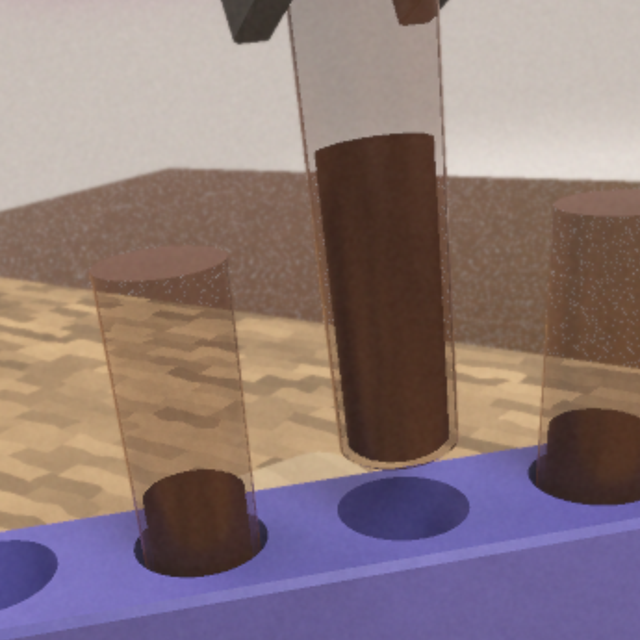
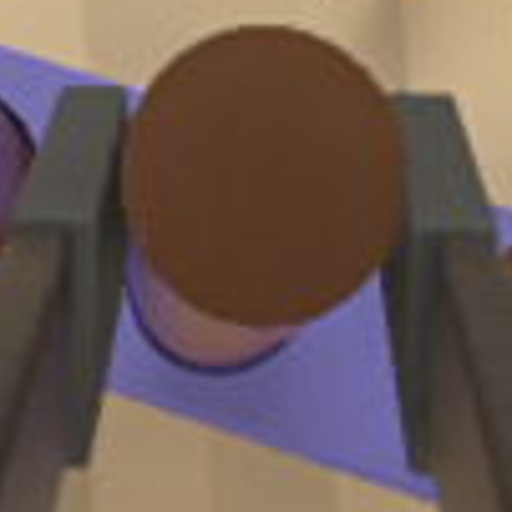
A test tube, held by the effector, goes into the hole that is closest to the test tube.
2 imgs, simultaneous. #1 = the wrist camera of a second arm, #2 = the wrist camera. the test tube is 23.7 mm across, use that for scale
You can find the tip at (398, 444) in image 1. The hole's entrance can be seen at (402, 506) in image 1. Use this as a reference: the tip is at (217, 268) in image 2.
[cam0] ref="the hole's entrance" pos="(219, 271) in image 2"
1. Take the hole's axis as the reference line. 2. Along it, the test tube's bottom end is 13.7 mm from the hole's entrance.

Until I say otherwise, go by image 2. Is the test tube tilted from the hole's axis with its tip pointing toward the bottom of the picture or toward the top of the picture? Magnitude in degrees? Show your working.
Tip at (217, 268)
50 mm back along its center line: (235, 231)
If it were straight, that would be at (209, 224)
The difference has a component of 7.1 px toward the bottom of the picture
At about 9.78 px/mm, that's 7.1 / 9.78 = 0.7 mm
Its upper end leans asin(0.7 / 50) = 1° that way, so its tip points toward the top of the picture
So: Up, 1 deg
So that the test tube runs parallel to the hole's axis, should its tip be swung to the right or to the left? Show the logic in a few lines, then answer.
Tip at (217, 268)
50 mm back along its center line: (235, 231)
If it were straight, that would be at (209, 224)
The difference has a component of 26.2 px to the right
At about 9.15 px/mm, that's 26.2 / 9.15 = 2.9 mm
Its upper end leans asin(2.9 / 50) = 3° that way, so its tip points to the left
So: Right
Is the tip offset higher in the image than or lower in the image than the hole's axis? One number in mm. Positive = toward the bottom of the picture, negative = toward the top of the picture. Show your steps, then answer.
Tip at (217, 268), hole at (219, 271)
Gap along the axis ≈ 13.7 mm
Pushed straight in, it lands at (219, 278)
Its miss has a component of 6.9 px toward the bottom of the picture
Scale that way ≈ 7.53 px/mm
Offset = 6.9 / 7.53 = 0.9 mm
So: 0.9
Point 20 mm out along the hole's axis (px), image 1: (401, 417)
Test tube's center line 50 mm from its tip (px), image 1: (376, 183)
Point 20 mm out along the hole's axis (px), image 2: (216, 256)
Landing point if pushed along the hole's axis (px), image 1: (400, 505)
